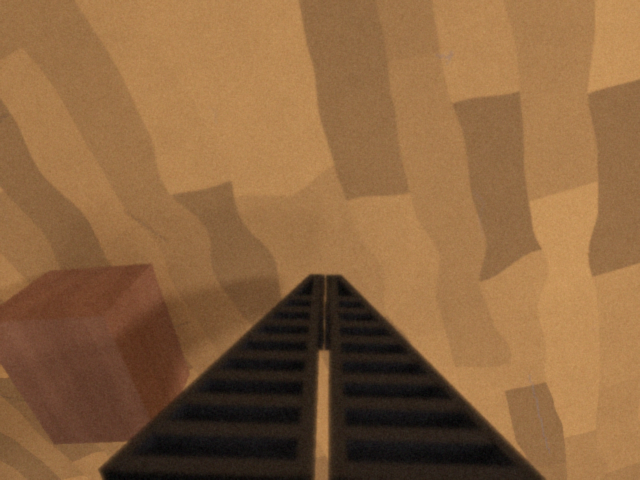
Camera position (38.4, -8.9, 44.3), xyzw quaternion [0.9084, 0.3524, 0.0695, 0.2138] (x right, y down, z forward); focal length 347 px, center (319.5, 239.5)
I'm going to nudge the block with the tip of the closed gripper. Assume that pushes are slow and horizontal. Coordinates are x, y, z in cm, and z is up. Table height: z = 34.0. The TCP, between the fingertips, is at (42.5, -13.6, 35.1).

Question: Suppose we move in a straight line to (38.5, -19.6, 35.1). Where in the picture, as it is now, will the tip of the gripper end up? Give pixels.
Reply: (120, 329)

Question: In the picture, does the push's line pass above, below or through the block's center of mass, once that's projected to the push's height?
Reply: Above it

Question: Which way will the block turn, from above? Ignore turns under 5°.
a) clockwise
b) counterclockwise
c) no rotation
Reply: b
